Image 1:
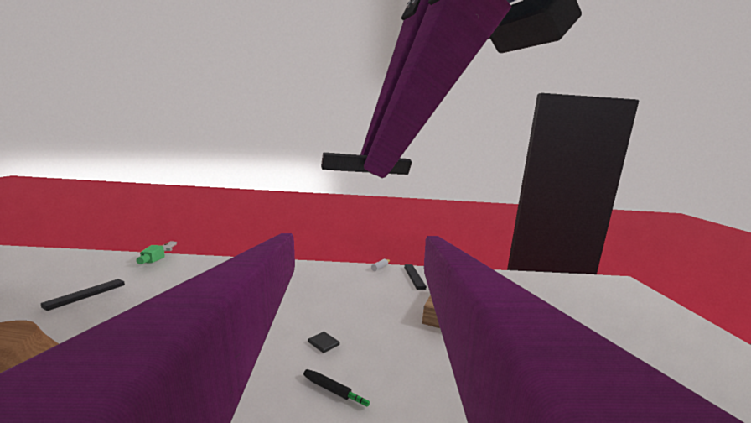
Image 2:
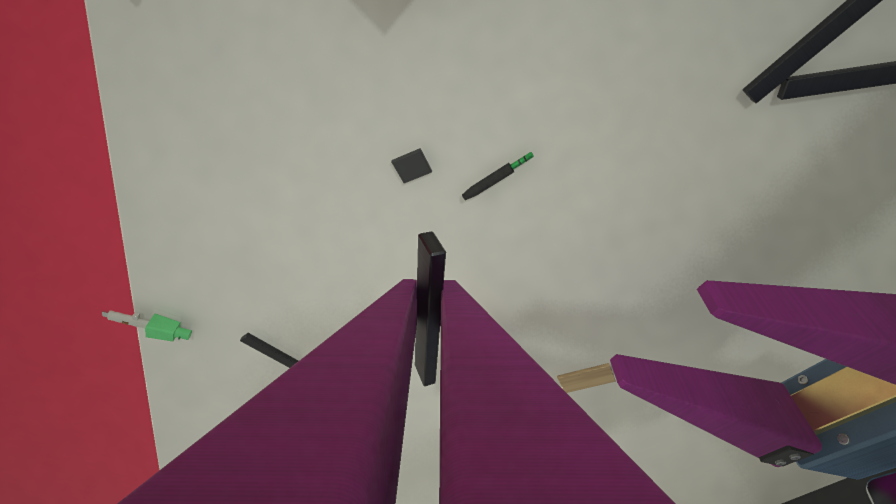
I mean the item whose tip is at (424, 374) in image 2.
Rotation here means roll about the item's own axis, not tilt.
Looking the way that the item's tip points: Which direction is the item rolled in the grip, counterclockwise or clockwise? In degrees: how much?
Counterclockwise, 22°
